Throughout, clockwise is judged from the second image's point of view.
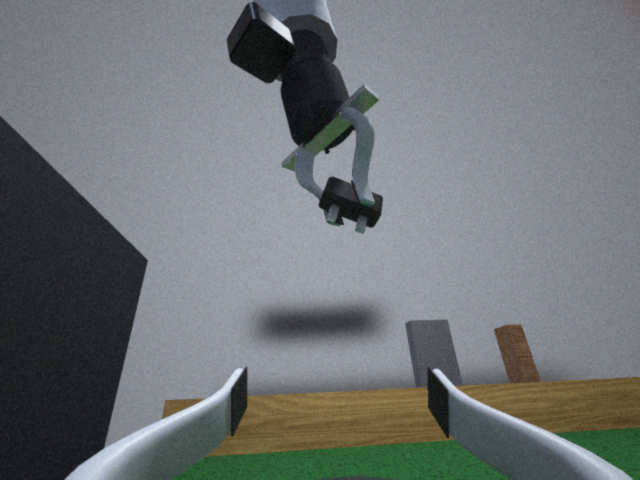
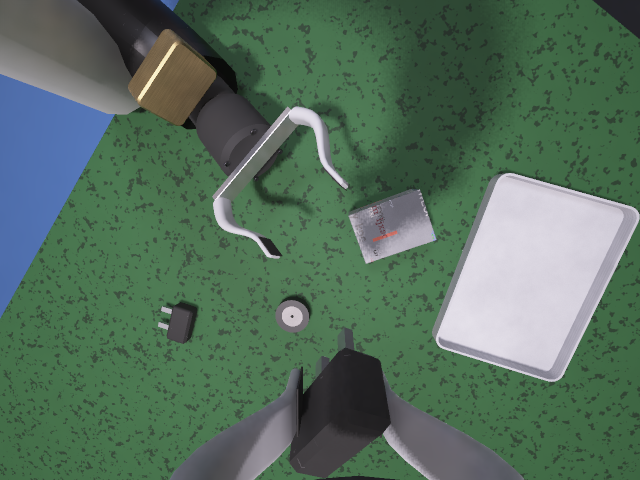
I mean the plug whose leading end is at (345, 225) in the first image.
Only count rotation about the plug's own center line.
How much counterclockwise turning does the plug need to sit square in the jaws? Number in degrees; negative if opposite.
27
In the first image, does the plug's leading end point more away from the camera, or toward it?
Toward
